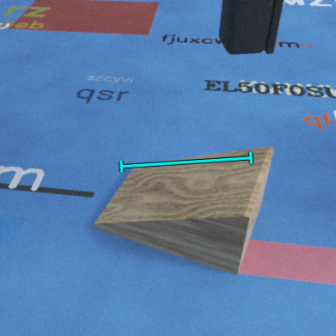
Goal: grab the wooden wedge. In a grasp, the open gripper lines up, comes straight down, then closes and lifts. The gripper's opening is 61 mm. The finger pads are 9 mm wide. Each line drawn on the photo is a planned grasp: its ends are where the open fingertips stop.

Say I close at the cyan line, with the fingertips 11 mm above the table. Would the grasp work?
No.
